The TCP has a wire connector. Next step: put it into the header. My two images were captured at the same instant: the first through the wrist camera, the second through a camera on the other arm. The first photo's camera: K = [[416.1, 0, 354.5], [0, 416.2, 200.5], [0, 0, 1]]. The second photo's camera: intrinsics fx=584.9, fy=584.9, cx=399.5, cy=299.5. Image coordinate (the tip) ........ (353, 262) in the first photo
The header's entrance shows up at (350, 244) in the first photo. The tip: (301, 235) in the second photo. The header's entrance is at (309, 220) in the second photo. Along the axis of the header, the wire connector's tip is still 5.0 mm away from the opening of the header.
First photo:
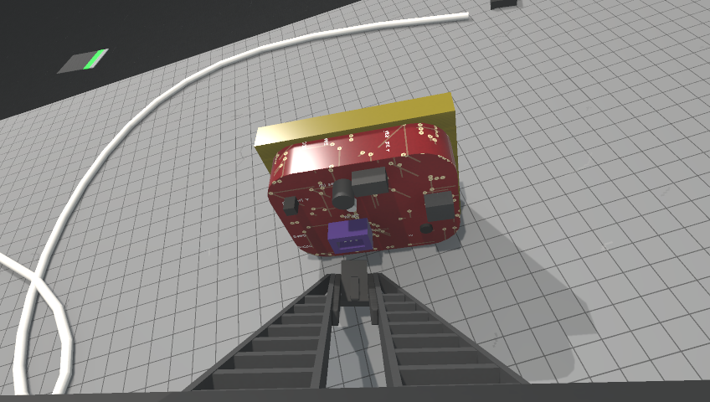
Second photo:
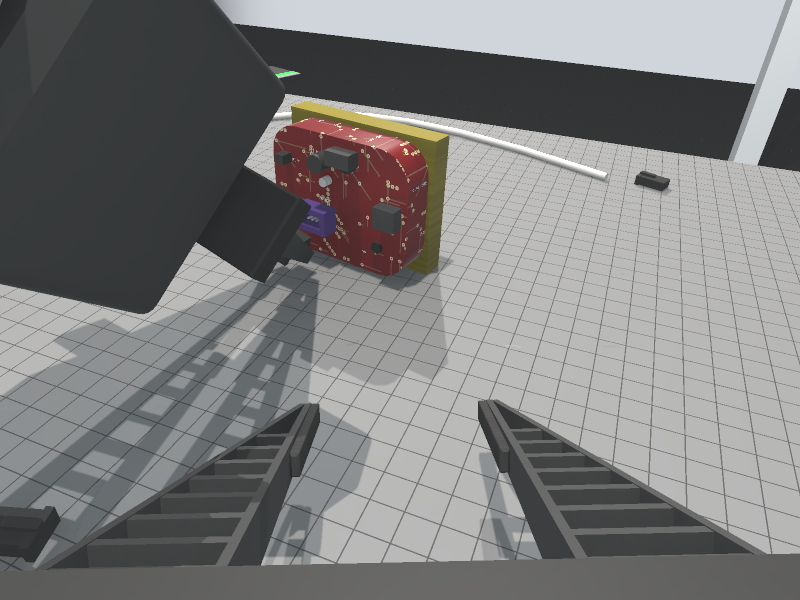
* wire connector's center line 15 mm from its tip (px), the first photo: (354, 303)
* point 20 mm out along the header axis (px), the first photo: (350, 296)
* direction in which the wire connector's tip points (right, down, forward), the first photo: [-0.02, -0.82, 0.57]
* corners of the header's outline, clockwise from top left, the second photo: (299, 211), (318, 218), (319, 230), (300, 223)
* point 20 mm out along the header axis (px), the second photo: (273, 240)
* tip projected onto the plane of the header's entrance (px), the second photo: (310, 230)
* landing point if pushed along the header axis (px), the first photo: (354, 250)

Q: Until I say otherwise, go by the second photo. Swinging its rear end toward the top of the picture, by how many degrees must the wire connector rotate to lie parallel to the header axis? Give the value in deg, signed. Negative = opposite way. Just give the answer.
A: +4

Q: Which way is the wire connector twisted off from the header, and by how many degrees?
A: Clockwise, 14°

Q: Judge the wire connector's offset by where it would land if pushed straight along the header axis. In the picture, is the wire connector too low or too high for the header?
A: It's too low in the picture.

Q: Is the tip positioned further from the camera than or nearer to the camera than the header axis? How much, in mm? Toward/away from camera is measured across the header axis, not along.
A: further, 2.3 mm

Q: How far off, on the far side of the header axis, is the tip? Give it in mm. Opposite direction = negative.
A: +2.3

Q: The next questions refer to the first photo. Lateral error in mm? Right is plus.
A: 1.2 mm

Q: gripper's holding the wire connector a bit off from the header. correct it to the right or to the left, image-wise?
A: to the left
